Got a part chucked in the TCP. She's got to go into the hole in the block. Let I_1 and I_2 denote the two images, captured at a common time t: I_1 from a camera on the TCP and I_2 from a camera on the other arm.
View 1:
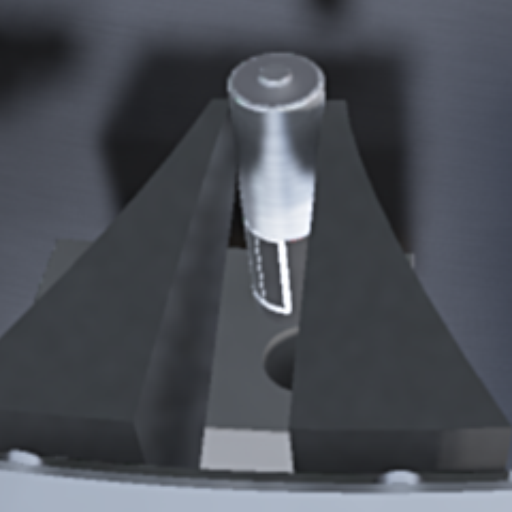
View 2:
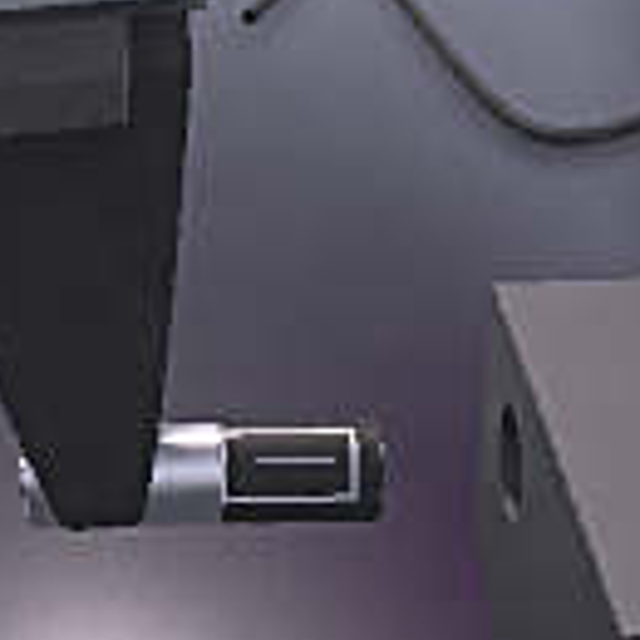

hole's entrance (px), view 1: [305, 358]
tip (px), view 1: [293, 295]
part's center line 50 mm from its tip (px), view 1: [275, 79]
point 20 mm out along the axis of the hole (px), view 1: [300, 291]
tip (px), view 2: [378, 470]
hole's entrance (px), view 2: [510, 462]
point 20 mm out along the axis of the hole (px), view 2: [374, 469]
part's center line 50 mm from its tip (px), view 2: [28, 478]
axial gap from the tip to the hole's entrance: 19.5 mm
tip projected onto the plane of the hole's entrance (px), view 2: [512, 464]
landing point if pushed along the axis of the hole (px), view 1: [299, 360]
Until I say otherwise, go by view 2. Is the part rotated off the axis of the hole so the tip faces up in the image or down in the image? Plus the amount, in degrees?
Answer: down, 1°
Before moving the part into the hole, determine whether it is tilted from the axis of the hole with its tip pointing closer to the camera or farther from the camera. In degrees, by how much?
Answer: farther, 1°
